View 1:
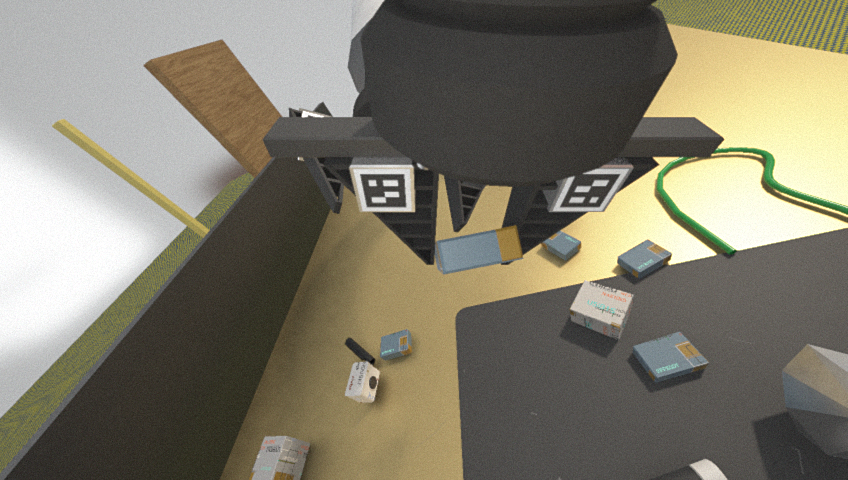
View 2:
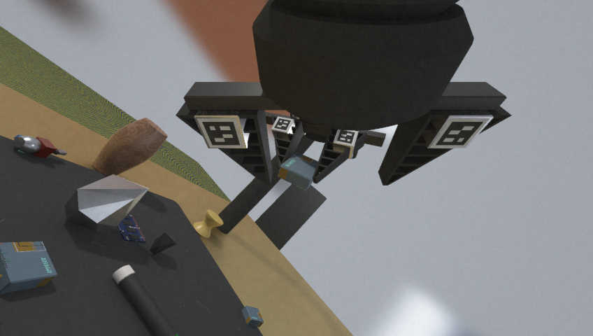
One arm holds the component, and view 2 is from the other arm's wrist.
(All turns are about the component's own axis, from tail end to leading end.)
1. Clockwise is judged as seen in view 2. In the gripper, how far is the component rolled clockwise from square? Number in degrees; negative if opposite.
11

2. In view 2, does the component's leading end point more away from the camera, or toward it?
toward

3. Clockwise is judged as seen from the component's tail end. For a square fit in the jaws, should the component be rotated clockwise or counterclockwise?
clockwise
